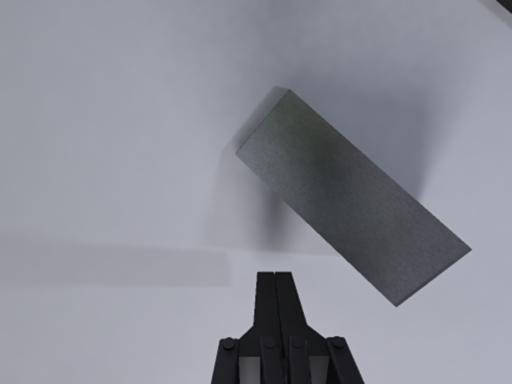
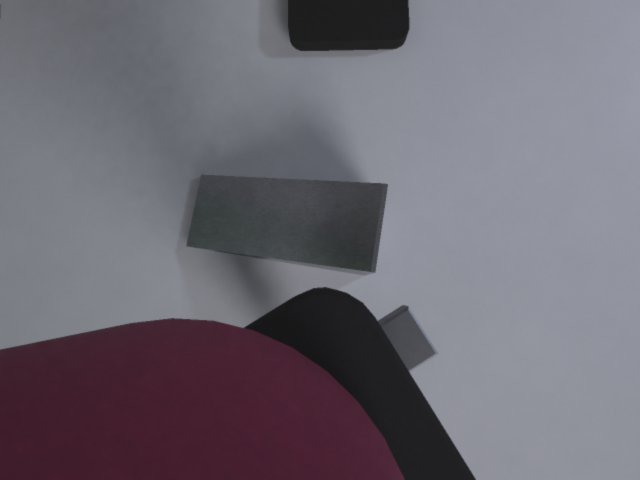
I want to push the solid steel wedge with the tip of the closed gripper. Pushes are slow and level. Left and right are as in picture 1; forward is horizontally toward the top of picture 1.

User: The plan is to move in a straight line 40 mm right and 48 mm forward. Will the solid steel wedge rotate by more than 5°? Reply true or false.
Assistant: false

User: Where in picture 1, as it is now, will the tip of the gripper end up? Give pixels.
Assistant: [359, 209]
